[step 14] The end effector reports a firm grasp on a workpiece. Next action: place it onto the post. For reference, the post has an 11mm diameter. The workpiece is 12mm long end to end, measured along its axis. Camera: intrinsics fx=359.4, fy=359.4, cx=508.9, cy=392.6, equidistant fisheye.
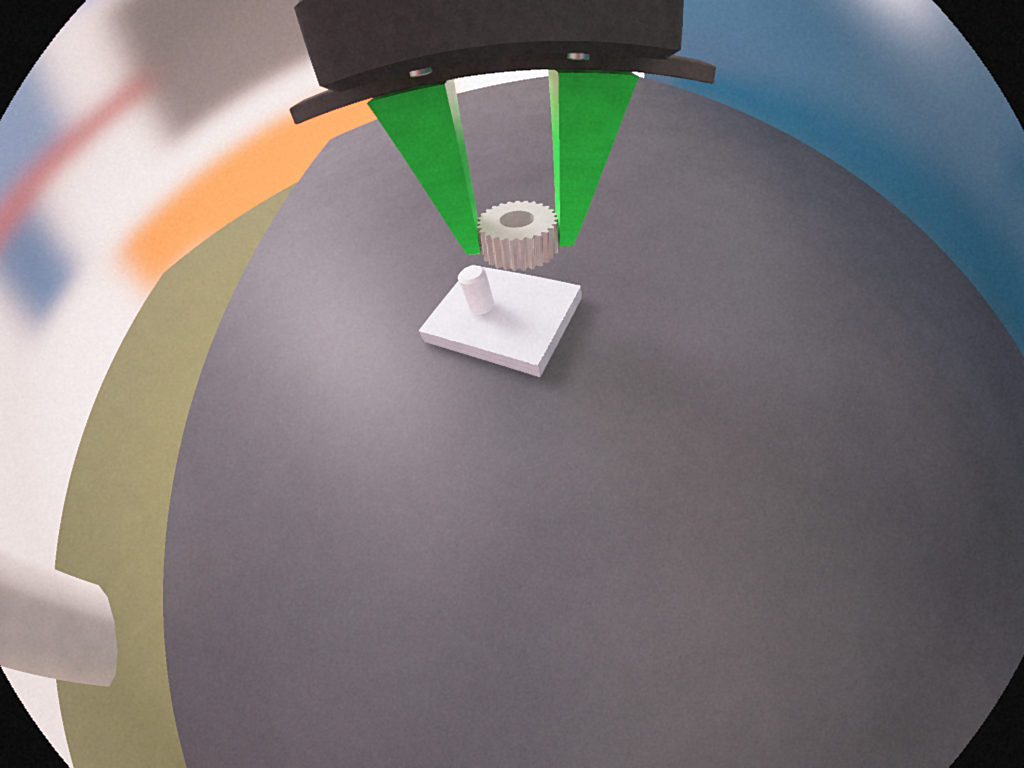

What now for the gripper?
Tilt the workpiece's top 4° to the left, pivoting on its leading end. Shift the workpiece 19.5 mm to the left and 5.5 mm further from the camera. Then guide it straight on.
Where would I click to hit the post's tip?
(471, 272)
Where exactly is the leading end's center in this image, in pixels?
(519, 247)
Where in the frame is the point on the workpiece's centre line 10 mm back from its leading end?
(517, 224)
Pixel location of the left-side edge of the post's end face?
(460, 275)
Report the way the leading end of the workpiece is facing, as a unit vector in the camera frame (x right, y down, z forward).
[0.09, 0.53, 0.84]
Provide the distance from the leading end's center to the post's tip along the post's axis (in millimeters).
9.2 mm
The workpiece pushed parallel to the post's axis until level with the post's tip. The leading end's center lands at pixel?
(523, 267)
